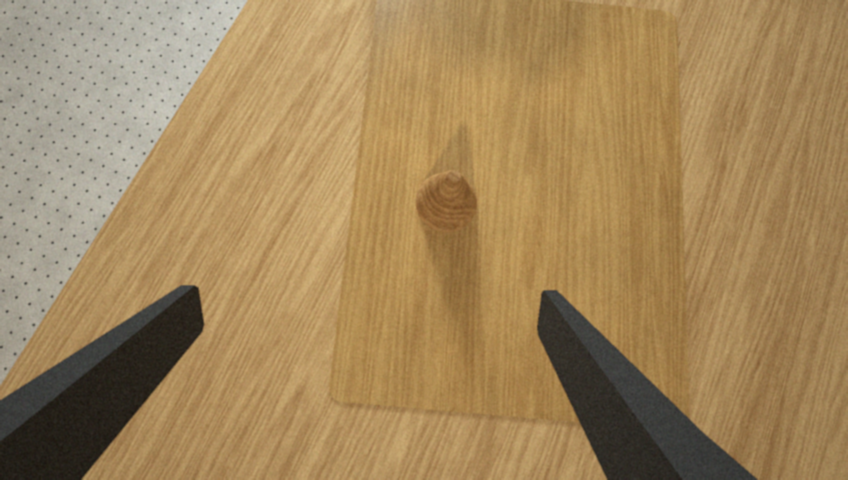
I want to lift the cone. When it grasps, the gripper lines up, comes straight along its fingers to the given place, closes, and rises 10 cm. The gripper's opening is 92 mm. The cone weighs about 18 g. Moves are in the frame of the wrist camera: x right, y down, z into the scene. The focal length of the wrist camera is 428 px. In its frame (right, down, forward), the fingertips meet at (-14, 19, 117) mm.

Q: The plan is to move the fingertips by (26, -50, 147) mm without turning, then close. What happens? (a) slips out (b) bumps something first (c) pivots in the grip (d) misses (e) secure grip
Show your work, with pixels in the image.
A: Open fingertips: (369, 186) and (518, 189)
Their height above the table: 30 mm
Way in: clear.
The fingers overlap it by 20 mm from their tips.
Width at the pads: 22 mm
Once gripped, the pads press on it about 20° from head-on.
Weight: about 18 g
Center of mass: (448, 195)
The pads can hold that.
Answer: e

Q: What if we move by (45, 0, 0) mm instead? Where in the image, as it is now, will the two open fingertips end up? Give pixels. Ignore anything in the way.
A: (368, 306) and (701, 310)

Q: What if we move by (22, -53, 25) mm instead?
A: (307, 133) and (584, 140)
